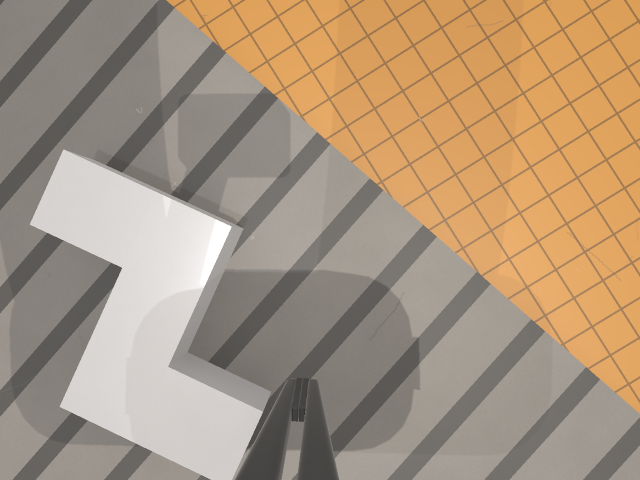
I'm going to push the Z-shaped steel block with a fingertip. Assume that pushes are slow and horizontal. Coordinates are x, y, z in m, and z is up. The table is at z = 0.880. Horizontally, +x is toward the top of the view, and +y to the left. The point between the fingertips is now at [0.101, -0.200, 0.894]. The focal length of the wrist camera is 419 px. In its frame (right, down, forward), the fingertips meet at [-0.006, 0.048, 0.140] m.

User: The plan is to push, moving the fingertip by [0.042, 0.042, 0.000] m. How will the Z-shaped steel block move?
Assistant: It slides, and turns counterclockwise by about 20° (seen from above).
